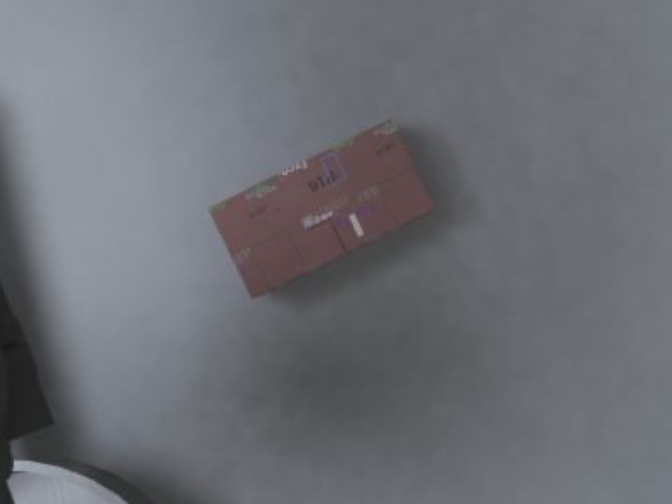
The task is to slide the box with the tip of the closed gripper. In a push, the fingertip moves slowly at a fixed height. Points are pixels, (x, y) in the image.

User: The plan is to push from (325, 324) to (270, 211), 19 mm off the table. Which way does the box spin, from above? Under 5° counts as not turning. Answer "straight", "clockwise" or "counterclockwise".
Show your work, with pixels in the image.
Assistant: In the image, it goes mostly up.
The center of mass is at (324, 209).
The push's line passes left of the center of mass.
Pushing up, left of the center of mass, turns it clockwise.
Answer: clockwise
